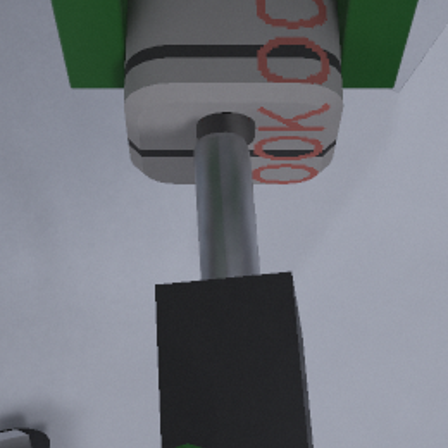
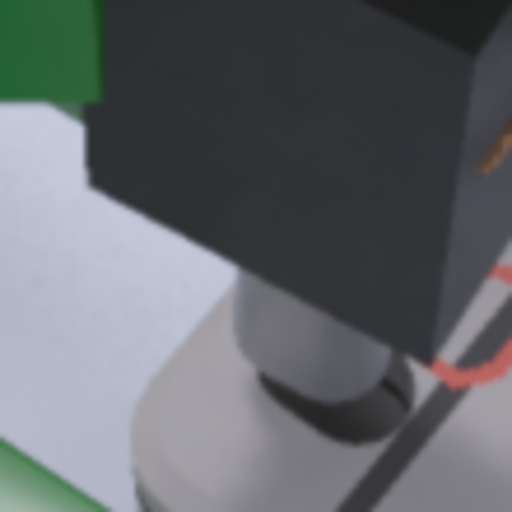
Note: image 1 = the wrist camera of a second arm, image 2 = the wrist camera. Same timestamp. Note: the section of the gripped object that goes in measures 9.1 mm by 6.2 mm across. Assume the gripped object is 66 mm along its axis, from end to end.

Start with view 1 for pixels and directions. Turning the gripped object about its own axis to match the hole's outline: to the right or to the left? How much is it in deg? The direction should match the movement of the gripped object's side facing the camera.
Right, 7°

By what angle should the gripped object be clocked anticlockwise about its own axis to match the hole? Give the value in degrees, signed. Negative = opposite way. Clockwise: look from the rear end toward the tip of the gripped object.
-7

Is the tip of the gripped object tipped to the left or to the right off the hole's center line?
Left

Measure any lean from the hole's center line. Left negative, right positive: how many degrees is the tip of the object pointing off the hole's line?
-3°

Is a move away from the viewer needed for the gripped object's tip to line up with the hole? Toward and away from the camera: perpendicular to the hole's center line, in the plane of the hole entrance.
Yes

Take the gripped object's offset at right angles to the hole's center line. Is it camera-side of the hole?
Yes.
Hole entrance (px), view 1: (225, 131)
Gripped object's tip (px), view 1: (221, 148)
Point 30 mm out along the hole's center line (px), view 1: (227, 386)
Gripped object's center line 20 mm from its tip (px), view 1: (233, 316)
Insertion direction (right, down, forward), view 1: [0.00, -0.89, 0.46]
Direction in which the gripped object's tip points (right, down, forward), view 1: [-0.06, -0.88, 0.47]
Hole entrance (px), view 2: (335, 375)
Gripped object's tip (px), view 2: (310, 346)
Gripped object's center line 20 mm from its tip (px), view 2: (324, 169)
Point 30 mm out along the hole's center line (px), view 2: (346, 132)
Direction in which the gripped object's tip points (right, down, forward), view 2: [0.00, 0.48, 0.88]
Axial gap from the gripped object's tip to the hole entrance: 3 mm
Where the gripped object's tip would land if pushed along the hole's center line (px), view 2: (309, 367)
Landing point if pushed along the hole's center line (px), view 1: (221, 125)
